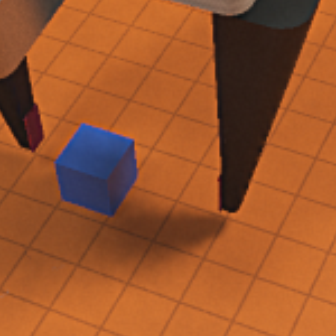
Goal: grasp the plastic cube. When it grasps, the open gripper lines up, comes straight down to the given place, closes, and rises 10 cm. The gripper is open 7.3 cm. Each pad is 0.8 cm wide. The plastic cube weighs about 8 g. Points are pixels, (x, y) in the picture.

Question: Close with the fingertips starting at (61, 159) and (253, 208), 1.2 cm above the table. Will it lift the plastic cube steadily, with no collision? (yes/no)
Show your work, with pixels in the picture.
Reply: Way in: clear.
The fingers overlap it by 0.9 cm from their tips.
Width at the pads: 2.0 cm
Once gripped, the pads press on it head-on.
Weight: about 8 g
Center of mass: (97, 169), 0.1 cm horizontally from the middle of where it's gripped
The pads can hold that.
Answer: yes
